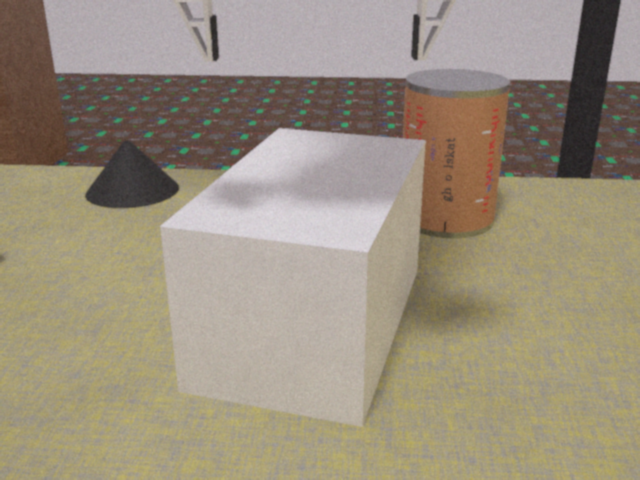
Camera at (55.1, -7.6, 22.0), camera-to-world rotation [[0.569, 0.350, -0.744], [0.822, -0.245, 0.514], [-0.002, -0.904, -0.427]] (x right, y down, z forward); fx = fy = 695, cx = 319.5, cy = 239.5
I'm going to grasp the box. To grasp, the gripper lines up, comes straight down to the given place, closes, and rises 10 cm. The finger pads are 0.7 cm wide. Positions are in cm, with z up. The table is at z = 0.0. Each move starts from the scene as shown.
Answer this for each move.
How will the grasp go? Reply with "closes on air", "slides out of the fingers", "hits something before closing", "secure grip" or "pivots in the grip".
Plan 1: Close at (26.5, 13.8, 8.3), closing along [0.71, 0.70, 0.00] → hits something before closing
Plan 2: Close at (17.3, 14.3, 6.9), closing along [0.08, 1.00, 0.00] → slides out of the fingers
